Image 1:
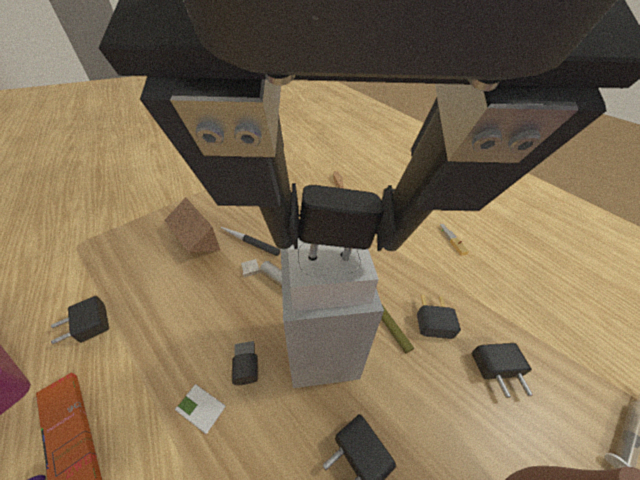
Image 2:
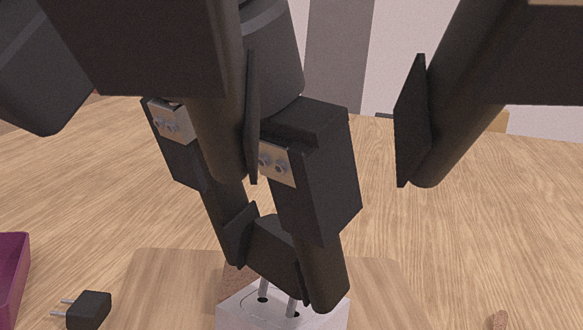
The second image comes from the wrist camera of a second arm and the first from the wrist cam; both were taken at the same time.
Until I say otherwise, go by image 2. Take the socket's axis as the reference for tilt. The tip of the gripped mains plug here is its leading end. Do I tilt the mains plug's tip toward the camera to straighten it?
Yes.
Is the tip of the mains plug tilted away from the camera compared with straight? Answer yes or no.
yes
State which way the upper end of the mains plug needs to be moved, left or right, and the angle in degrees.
Left, 6 degrees
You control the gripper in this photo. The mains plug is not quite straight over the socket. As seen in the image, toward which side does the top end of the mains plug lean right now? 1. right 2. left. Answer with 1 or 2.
1
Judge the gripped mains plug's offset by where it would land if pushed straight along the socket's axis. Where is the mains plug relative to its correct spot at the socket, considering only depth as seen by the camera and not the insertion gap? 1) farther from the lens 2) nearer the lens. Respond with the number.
2
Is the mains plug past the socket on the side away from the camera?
No
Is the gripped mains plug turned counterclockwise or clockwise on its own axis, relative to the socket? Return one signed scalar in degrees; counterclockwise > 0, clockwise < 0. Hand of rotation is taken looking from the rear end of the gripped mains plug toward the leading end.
-8
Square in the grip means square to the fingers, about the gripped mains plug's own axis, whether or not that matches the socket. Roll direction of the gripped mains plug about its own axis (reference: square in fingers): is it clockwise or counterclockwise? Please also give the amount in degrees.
0°
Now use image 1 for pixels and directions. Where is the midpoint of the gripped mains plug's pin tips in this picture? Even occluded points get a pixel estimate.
(328, 257)
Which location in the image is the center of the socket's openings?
(328, 256)
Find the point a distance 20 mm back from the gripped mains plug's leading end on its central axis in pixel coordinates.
(335, 231)
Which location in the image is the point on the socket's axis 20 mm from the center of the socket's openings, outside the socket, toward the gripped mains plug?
(330, 230)
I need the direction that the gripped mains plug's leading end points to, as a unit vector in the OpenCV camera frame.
[-0.14, 0.72, 0.68]
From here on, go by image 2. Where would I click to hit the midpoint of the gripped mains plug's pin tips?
(275, 305)
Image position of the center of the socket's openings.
(278, 306)
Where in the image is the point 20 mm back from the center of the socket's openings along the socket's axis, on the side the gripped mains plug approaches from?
(281, 270)
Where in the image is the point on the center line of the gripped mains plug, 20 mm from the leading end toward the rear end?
(283, 271)
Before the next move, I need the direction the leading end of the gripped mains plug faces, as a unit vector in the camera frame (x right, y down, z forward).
[-0.20, 0.91, 0.37]
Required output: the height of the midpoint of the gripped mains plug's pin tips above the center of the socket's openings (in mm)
1.5
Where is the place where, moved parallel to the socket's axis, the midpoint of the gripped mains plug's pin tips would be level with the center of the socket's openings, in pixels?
(275, 308)
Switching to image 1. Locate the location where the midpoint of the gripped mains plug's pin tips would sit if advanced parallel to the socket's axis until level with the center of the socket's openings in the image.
(328, 259)
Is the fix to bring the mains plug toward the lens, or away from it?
Away from the lens, 2.2 mm.
